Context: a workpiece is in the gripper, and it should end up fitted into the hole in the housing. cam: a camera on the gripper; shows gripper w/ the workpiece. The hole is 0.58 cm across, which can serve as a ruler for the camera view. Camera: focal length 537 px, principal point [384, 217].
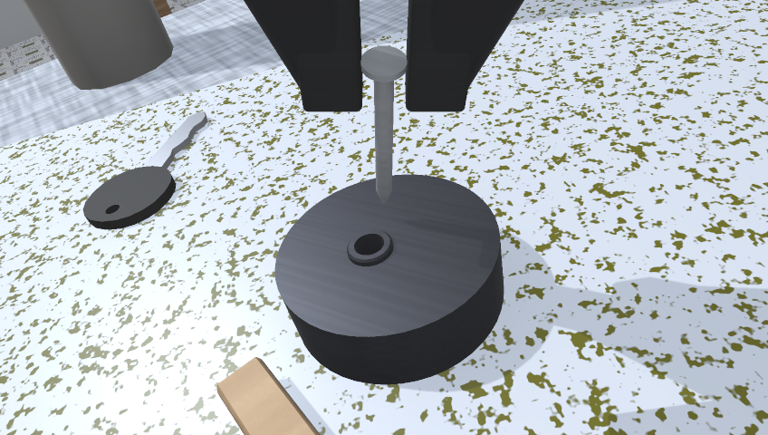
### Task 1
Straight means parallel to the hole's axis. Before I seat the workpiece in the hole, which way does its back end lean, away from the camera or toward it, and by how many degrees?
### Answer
Toward the camera, by 17 degrees.

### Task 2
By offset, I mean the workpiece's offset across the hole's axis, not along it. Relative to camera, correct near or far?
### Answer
Near

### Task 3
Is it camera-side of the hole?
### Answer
No.

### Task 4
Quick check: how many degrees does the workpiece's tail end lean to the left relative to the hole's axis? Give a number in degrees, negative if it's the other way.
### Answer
-8

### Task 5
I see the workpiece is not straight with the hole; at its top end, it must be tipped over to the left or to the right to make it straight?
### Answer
It must be tipped to the left.
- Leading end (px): [383, 203]
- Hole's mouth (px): [369, 244]
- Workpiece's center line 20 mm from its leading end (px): [383, 130]
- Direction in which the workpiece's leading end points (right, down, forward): [0.00, 0.57, 0.82]
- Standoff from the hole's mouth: 3 mm
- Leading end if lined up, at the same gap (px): [365, 231]
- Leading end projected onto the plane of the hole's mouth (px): [387, 215]
